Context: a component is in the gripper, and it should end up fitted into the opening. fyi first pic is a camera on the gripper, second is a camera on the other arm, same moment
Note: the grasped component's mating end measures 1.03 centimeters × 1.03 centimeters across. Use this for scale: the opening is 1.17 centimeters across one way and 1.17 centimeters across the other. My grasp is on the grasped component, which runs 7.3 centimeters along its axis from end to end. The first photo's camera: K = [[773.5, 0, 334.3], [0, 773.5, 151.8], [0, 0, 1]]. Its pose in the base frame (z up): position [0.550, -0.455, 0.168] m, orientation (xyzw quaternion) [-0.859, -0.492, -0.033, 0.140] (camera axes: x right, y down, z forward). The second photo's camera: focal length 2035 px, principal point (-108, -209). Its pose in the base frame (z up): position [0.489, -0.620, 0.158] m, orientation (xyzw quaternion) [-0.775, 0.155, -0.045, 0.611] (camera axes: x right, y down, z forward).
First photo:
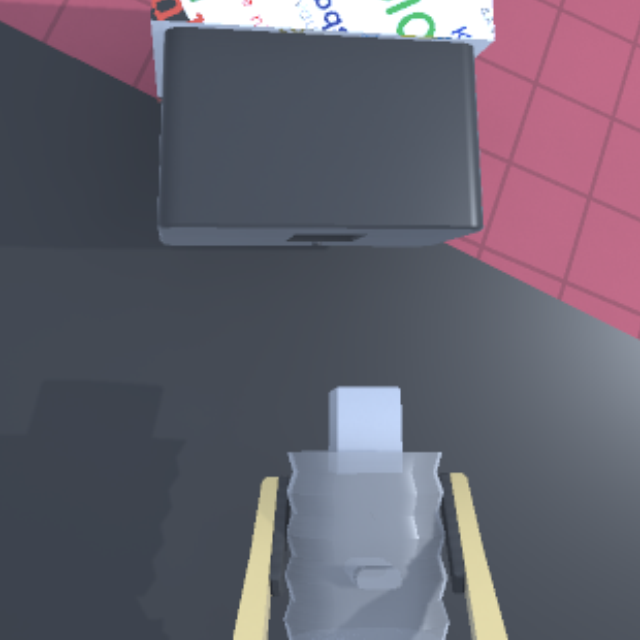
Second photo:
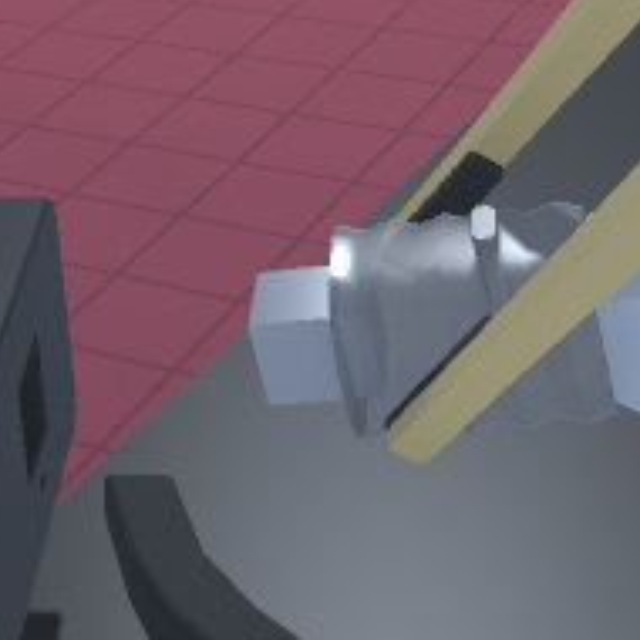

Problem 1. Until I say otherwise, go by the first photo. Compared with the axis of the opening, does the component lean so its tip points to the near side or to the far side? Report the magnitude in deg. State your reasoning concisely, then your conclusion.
If it were straight, the component would be seen about 95° from end-on
It's seen about 86° from end-on
Its tail end leans 95 - 86 = 9° to the near side, so its tip points to the far side
Final answer: Far side, 9 degrees
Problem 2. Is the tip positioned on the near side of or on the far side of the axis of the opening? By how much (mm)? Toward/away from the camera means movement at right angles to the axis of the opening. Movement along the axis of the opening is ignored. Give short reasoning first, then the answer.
The first photo: tip at (363, 389), opening at (325, 237)
The second photo: tip at (262, 338), opening at (33, 410)
Let g be the gap along the axis, d the offset away from the first photo's camera, and s the offset to the right in the first photo
s ≈ 6.1 mm
In the first photo it looks 25.0 mm out along the axis: 0.99 g + 0.1 d = 25.0
In the second photo it looks -8.1 mm across the axis (down is positive): 0.72 d - 0.7 s = -8.1
Solving: g = 25.8 mm, d = -5.3 mm
Final answer: Near side, 5.3 mm
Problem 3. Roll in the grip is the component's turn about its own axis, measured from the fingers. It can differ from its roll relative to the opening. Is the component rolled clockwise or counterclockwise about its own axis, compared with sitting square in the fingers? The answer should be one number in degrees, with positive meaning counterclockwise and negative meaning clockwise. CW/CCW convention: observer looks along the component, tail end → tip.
-10
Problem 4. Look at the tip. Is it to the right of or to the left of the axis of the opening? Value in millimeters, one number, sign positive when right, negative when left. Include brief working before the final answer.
Tip at (363, 389), opening at (325, 237)
Gap along the axis ≈ 25.6 mm
Pushed straight in, it lands at (360, 234)
Its miss has a component of 34.6 px right
Scale that way ≈ 5.69 px/mm
Offset = 34.6 / 5.69 = 6.1 mm
Final answer: 6.1
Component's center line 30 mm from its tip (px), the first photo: (365, 595)
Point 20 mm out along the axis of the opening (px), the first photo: (327, 353)
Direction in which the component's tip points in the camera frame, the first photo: [0.00, -0.94, 0.35]
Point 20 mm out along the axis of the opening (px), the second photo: (212, 414)
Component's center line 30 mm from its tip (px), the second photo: (541, 312)
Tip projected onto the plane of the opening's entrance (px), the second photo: (34, 335)
